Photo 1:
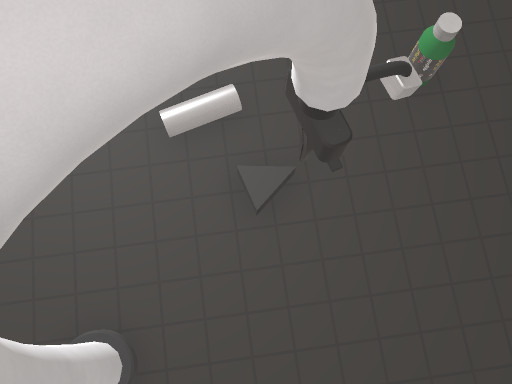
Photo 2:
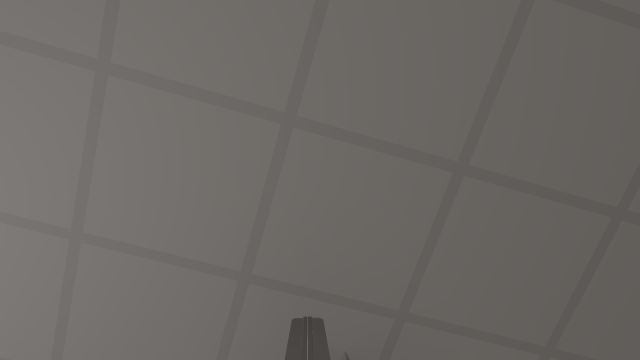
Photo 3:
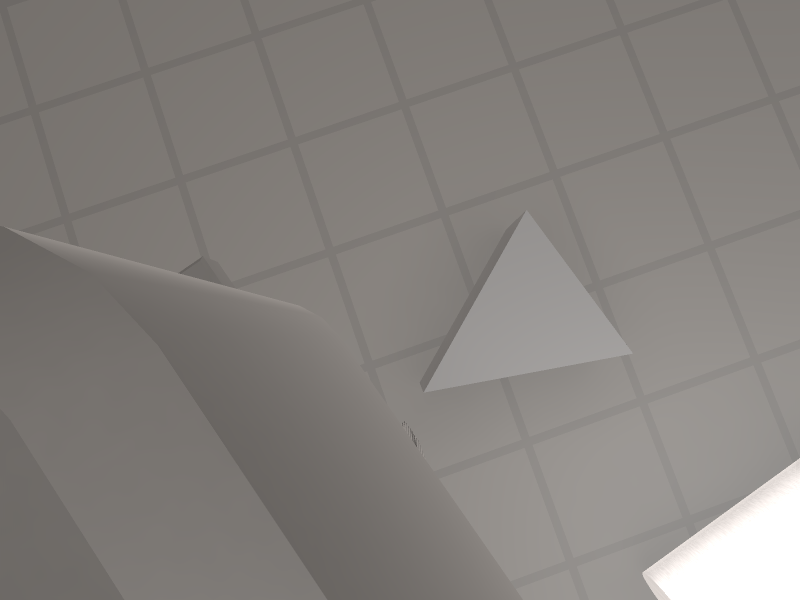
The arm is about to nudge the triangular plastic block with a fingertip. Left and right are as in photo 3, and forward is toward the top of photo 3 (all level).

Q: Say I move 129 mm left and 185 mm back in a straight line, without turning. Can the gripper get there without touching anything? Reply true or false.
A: false
